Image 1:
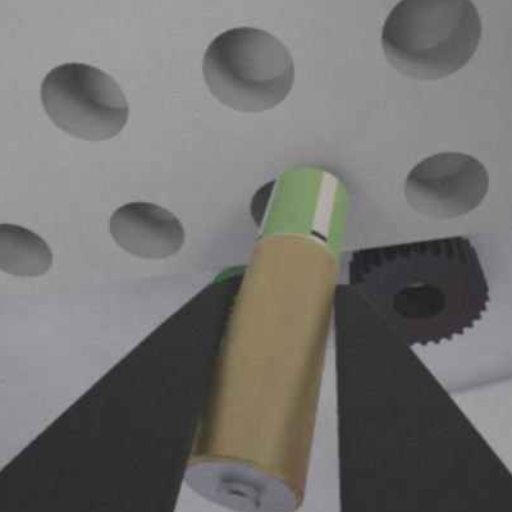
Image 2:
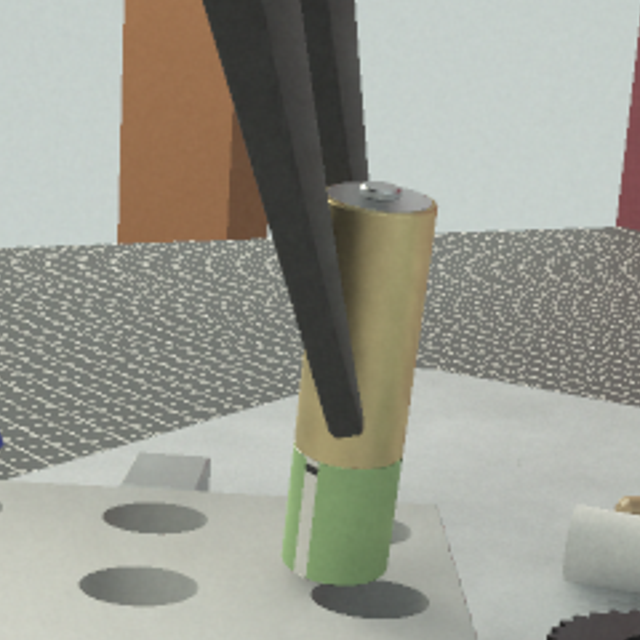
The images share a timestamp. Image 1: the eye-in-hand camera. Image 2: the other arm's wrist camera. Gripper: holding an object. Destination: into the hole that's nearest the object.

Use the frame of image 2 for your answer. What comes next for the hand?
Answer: Swing the object's tail end 3° left and 8° to the far side, pivoting on its tip. Shift the object 5.1 mm right and 5.1 mm to the near side. Then push it straight in.
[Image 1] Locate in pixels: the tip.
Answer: (310, 196)
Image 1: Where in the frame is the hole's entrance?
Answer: (289, 210)
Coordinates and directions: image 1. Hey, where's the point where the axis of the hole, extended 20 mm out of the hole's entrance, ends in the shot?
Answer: (282, 286)
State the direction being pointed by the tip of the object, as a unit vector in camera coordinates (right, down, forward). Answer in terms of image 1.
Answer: [0.18, -0.57, 0.80]
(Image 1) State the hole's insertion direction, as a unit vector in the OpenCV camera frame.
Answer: [0.05, -0.52, 0.85]
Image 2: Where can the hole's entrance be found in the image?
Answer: (369, 598)
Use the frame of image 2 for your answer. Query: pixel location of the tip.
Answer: (334, 562)
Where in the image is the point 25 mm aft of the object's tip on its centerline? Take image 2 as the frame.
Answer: (355, 389)
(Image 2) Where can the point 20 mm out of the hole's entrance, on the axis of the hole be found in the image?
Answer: (381, 451)
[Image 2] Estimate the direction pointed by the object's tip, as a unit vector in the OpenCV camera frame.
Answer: [-0.10, 0.89, 0.45]
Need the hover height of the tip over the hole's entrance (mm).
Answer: 2.9
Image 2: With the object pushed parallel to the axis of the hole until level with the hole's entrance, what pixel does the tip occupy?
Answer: (332, 582)
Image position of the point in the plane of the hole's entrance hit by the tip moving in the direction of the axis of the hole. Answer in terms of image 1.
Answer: (311, 187)
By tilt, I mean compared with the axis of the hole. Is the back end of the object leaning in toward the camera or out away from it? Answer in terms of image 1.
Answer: away
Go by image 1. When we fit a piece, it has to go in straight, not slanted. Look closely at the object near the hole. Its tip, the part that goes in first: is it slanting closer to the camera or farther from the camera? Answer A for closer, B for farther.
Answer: A
